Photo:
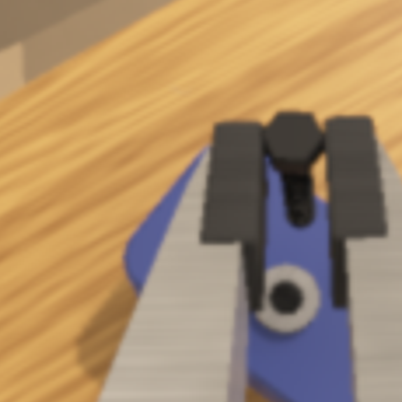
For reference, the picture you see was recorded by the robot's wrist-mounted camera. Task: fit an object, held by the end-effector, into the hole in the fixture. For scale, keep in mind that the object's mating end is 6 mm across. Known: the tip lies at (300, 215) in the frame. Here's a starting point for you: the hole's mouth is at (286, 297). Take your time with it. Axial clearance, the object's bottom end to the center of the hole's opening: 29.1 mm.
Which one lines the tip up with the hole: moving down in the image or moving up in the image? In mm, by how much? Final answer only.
12 mm down

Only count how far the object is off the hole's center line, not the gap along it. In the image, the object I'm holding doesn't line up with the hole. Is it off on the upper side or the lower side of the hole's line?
upper

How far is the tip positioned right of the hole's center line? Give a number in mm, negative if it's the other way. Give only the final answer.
0

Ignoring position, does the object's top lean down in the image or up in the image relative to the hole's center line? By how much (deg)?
8.0° up

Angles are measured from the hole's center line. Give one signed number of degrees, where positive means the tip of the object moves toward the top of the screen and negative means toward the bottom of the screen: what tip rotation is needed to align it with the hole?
8.0

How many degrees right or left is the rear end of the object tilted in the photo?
8.3° left.
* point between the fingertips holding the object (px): (295, 153)
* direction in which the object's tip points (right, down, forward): [0.07, 0.36, 0.93]
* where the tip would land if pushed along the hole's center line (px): (286, 244)
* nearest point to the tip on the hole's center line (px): (301, 276)
